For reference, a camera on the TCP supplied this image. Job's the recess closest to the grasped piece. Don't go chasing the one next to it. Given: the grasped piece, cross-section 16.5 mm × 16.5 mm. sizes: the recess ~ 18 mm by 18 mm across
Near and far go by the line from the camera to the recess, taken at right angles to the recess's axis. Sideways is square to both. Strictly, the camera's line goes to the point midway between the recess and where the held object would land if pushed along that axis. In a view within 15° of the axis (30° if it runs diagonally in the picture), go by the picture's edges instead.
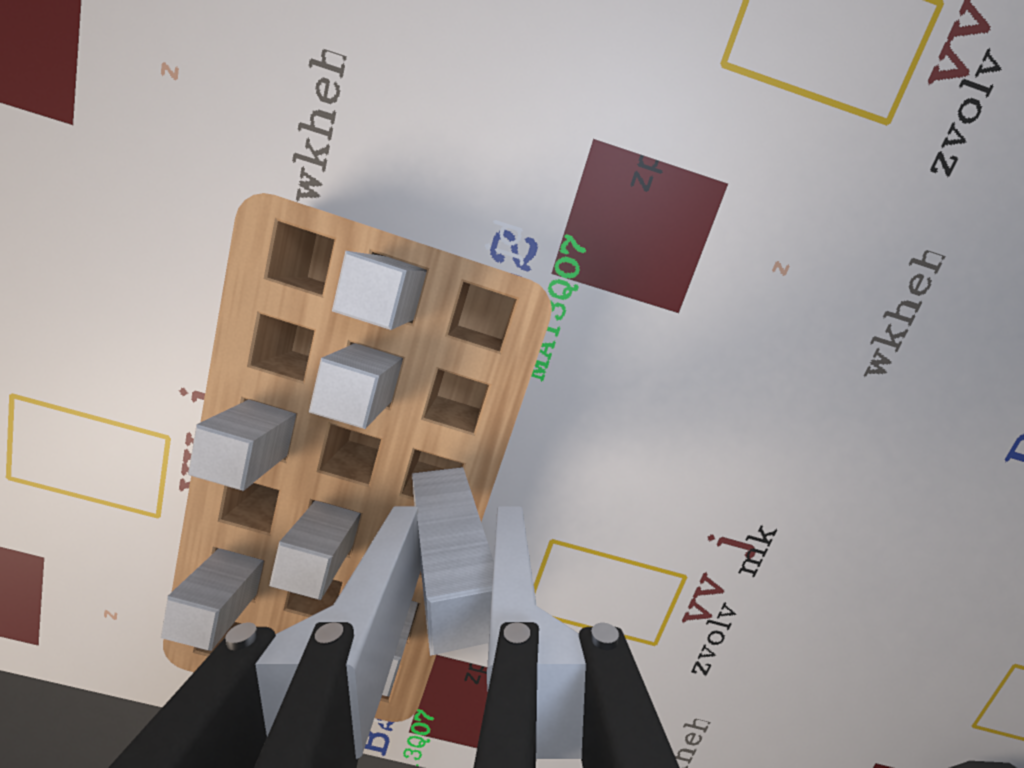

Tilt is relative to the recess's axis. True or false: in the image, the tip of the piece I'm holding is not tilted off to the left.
False
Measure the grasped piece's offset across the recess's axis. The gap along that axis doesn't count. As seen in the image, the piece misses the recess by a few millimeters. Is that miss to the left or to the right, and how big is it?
To the right, 3 mm
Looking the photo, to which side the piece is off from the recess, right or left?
Right
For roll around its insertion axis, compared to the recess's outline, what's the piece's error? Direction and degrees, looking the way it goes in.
Counterclockwise 18°
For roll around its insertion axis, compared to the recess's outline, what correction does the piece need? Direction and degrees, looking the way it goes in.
Clockwise 18°
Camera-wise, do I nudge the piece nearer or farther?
farther
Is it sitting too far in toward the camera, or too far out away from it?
Too far in toward the camera
